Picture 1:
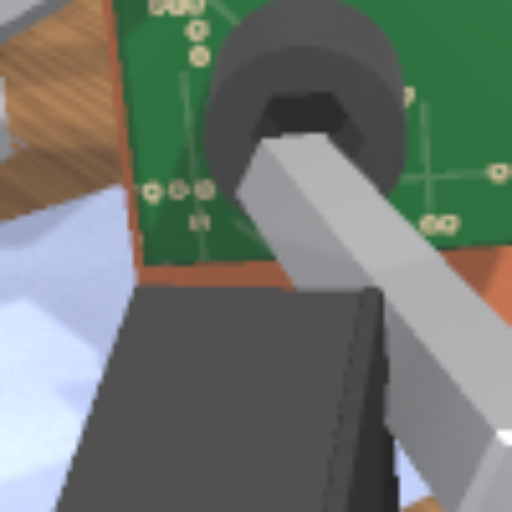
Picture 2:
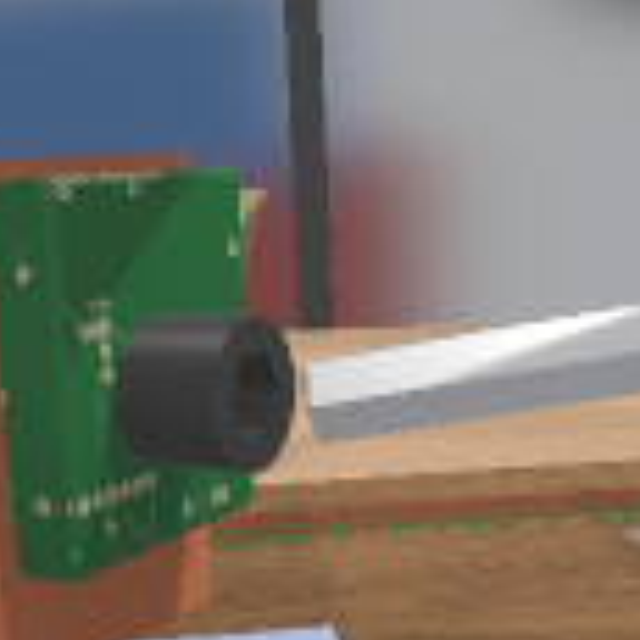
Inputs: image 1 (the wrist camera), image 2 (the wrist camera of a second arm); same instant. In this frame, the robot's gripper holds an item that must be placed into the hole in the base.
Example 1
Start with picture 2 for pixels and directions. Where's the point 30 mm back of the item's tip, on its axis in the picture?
[595, 354]

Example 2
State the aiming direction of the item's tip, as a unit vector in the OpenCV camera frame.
[-0.94, 0.13, 0.33]

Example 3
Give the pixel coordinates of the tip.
[316, 401]

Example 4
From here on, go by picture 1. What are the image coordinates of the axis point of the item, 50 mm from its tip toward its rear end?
[457, 389]

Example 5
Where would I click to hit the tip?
[295, 185]

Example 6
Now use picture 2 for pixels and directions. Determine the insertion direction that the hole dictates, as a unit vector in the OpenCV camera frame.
[-0.88, -0.10, 0.47]

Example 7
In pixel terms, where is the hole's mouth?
[256, 394]

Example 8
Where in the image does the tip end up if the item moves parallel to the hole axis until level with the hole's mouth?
[252, 399]

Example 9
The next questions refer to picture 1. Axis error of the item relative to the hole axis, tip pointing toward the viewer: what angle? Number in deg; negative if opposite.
-12

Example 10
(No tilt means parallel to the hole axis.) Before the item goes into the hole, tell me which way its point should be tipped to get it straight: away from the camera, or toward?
Toward

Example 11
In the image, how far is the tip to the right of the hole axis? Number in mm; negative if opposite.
-0.7

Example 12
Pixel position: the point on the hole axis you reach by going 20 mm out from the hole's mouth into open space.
[302, 247]

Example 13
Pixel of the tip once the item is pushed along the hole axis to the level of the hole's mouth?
[296, 146]

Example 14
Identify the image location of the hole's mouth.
[305, 142]

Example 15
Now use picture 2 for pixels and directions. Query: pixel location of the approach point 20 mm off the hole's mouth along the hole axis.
[422, 402]

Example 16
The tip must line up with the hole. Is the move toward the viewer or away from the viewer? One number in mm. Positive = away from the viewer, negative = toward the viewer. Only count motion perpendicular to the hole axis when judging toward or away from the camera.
0.7

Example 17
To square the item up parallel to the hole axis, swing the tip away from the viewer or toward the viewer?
Away

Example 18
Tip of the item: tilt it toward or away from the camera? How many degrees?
Away, 10°
